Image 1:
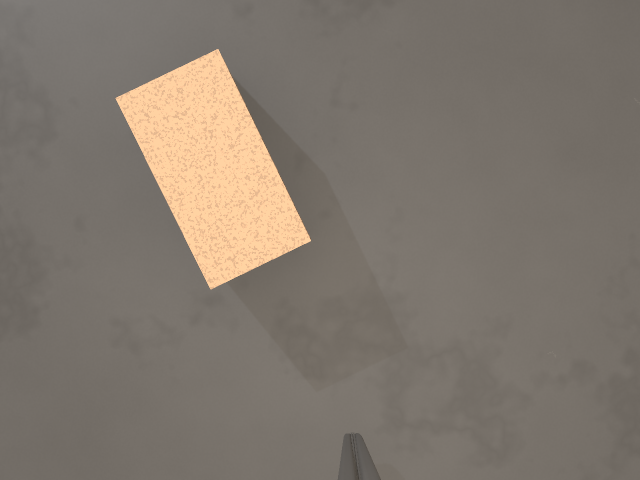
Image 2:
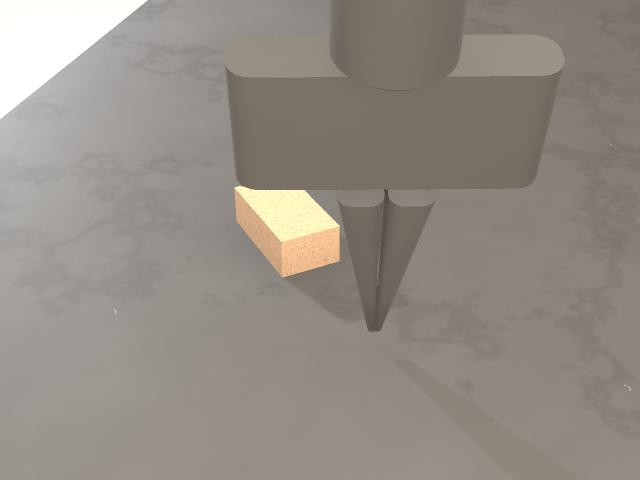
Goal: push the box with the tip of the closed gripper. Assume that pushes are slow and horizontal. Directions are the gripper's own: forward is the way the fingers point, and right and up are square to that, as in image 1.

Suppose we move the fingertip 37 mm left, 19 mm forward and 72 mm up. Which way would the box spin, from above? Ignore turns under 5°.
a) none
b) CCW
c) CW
a

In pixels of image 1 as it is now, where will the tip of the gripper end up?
[251, 236]
